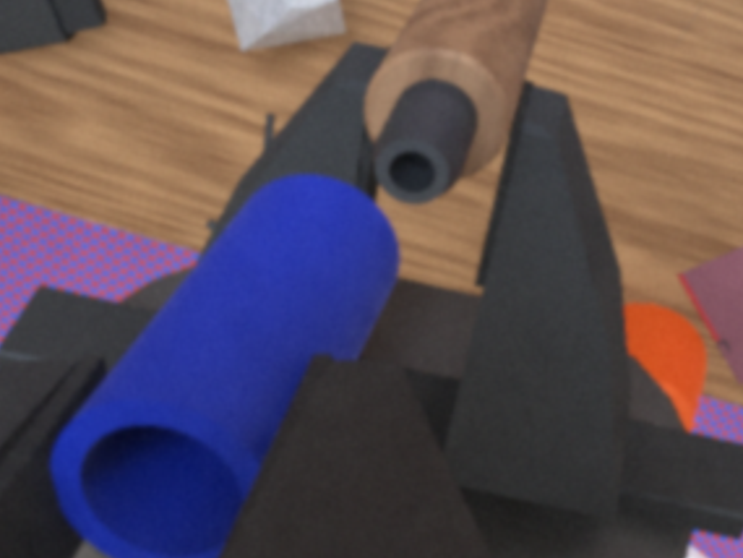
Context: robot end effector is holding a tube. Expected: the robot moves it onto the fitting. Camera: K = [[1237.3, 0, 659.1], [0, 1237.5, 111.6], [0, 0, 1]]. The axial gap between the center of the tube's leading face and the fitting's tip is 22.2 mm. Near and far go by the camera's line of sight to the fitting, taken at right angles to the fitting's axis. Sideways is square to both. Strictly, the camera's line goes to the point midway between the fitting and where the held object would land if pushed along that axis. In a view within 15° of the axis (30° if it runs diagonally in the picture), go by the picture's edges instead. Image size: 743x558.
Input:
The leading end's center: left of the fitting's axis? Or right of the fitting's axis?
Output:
Left

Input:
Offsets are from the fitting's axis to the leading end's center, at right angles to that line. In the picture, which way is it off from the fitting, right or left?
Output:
left

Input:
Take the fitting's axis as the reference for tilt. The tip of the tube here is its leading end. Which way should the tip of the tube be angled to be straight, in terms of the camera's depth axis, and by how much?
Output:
Away from the camera, 2°

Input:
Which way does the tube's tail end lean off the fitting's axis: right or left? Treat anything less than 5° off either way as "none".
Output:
none

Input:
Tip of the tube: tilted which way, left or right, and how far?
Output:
3° to the right

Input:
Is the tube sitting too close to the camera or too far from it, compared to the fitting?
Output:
Too close

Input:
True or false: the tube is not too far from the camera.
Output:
True

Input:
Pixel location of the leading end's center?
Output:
(319,247)

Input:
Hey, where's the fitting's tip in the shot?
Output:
(412,172)

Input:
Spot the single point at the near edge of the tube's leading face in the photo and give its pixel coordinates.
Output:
(349,182)

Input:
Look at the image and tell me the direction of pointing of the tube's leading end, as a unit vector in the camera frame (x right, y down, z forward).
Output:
[0.07, -0.40, 0.91]

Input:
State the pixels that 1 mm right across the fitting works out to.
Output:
11.0

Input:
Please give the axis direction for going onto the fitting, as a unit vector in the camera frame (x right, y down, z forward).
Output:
[0.01, -0.40, 0.92]

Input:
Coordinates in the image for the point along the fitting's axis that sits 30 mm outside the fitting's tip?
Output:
(327,363)

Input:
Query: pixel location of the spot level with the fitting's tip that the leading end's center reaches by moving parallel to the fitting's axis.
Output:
(384,124)
